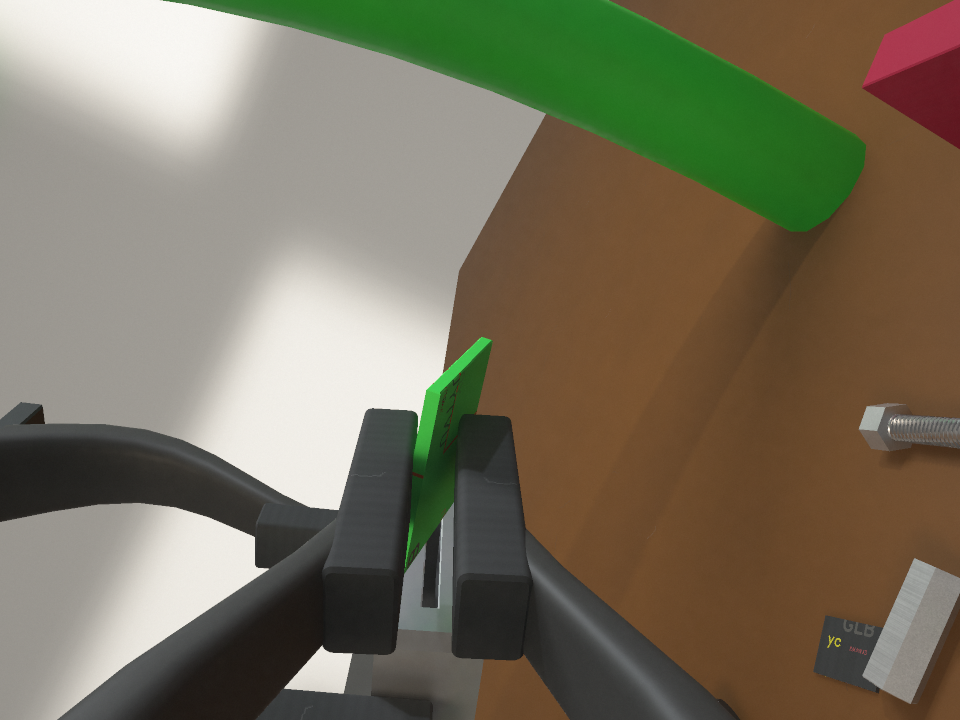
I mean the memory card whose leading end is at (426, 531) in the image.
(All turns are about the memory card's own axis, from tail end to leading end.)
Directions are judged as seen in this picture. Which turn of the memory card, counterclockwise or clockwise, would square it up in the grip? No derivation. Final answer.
Counterclockwise

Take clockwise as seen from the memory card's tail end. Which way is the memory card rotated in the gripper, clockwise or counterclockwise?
Clockwise

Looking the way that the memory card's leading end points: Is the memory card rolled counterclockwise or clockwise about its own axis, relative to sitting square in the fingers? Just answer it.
Clockwise

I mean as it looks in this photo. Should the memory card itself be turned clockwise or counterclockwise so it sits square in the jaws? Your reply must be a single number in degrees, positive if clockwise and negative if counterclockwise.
-19.9
